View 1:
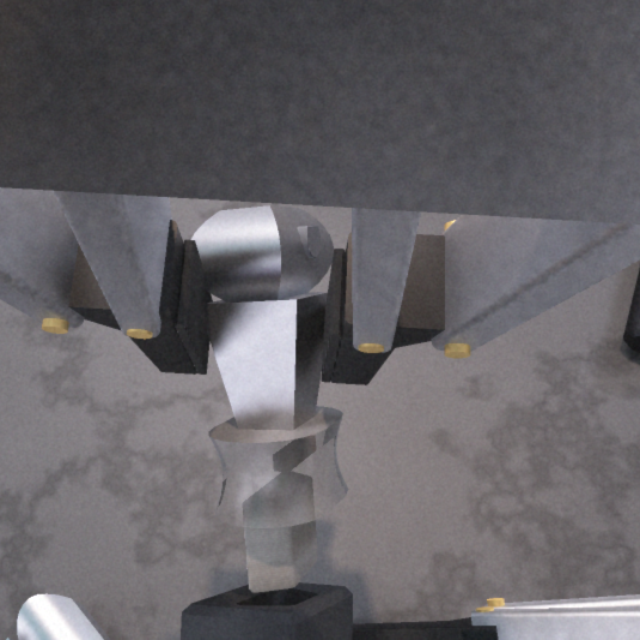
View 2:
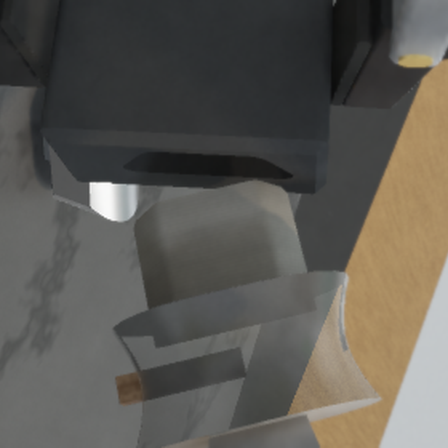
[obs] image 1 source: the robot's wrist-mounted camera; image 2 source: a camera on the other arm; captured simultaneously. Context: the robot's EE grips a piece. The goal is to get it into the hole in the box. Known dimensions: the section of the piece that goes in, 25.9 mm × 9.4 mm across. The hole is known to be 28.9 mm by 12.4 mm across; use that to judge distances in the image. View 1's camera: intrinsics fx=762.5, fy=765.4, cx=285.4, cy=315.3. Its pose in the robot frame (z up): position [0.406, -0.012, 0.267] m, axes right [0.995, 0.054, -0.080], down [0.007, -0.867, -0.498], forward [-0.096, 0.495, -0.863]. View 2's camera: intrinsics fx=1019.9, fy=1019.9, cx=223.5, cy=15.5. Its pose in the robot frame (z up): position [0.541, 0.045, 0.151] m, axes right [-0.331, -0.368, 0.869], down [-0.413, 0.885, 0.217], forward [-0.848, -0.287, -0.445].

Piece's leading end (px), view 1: (288, 571)
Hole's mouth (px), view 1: (282, 597)
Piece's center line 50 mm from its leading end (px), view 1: (273, 359)
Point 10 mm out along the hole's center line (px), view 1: (283, 552)
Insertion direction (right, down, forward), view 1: [-0.03, 0.98, -0.19]
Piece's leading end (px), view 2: (207, 198)
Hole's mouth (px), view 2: (205, 165)
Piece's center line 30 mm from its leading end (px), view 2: (250, 391)
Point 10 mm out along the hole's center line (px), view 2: (200, 225)
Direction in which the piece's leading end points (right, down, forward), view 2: [-0.22, -0.88, 0.43]
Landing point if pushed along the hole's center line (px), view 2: (210, 162)
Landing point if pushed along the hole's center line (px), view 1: (288, 598)
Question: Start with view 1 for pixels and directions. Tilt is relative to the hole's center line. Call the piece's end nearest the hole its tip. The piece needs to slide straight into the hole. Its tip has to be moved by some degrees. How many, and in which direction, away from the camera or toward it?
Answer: 15.8 degrees, toward the camera.
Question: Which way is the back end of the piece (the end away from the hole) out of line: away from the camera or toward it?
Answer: Toward it
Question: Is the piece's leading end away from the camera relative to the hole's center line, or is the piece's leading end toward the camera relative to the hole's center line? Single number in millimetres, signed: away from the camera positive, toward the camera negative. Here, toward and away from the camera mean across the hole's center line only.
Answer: -2
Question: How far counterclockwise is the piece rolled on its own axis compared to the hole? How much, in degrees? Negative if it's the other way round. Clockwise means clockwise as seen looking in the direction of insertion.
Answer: -1.4
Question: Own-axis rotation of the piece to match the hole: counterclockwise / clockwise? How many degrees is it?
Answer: Counterclockwise, 1.4°
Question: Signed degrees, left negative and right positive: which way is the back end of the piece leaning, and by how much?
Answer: -5.5°
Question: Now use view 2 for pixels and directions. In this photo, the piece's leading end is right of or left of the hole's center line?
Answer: Right
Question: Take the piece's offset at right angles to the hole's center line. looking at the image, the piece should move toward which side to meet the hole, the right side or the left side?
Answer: the left side
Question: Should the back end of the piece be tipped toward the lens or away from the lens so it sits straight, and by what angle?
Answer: Away from the lens, 2.1°
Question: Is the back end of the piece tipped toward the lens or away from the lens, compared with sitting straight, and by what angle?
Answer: Toward the lens, 2.1°
